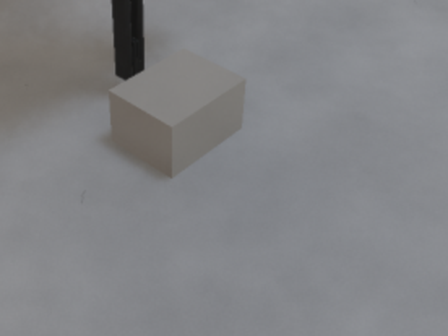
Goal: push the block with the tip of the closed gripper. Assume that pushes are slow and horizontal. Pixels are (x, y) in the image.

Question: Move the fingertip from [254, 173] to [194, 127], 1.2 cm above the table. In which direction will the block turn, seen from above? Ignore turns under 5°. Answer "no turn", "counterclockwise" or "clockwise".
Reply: no turn
